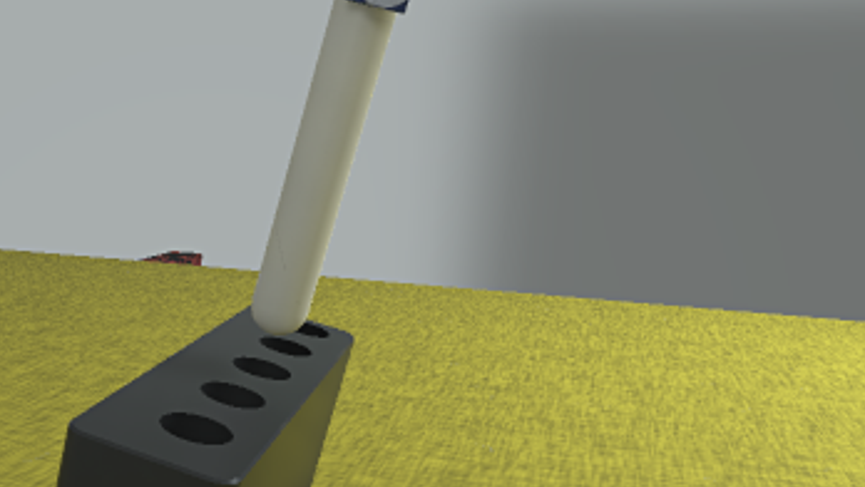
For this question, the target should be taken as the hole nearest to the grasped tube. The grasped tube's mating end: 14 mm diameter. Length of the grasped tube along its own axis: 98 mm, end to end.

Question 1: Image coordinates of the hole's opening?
(262, 368)
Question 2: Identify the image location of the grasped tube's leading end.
(272, 333)
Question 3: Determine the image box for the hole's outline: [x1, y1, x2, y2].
[232, 357, 291, 380]
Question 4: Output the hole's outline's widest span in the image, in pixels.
60
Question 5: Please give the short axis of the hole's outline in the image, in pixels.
18
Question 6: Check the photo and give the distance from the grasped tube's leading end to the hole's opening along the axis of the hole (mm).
10.0
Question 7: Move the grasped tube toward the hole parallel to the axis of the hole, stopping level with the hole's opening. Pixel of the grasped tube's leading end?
(262, 370)
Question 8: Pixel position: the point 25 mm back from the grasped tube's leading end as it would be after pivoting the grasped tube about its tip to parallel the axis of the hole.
(298, 233)
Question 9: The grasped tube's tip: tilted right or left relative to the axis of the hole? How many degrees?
1° left
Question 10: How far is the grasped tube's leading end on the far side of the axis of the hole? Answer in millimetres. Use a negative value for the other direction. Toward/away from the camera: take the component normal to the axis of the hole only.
-1.8
